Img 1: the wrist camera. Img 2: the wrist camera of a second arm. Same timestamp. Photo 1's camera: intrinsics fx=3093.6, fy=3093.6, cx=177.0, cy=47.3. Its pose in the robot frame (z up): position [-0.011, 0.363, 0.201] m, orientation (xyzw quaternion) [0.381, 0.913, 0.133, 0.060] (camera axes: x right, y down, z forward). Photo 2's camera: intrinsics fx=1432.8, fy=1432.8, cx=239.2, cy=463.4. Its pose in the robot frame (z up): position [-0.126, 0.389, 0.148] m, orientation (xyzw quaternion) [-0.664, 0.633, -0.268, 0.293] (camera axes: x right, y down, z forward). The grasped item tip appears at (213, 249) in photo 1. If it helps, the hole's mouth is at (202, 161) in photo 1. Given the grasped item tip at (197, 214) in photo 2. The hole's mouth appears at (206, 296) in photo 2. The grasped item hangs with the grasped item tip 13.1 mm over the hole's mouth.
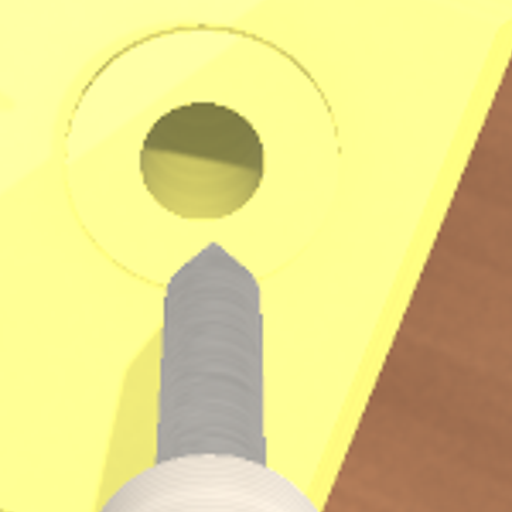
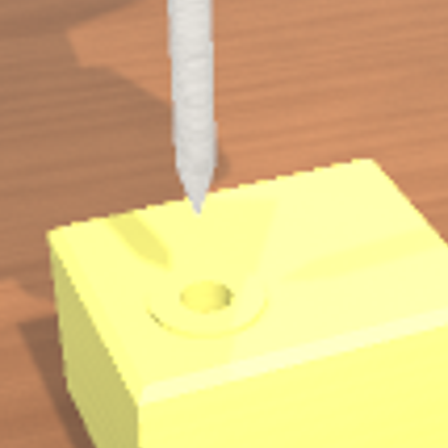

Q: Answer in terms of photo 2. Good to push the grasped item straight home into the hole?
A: Yes. It's lined up and straight, so slide it straight in.
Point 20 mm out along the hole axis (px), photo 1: (202, 287)
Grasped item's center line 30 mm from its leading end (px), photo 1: (210, 489)
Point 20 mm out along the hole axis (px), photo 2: (201, 167)
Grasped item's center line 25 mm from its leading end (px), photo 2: (190, 32)
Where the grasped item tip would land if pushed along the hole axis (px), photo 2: (200, 297)
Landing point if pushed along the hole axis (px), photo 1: (212, 169)
